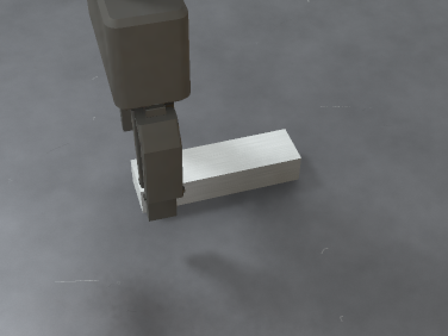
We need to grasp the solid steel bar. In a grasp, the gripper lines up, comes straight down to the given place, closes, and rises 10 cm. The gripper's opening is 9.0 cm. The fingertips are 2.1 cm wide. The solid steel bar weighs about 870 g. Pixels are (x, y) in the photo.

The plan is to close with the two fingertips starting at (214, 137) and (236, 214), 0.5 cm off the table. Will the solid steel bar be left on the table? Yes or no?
No
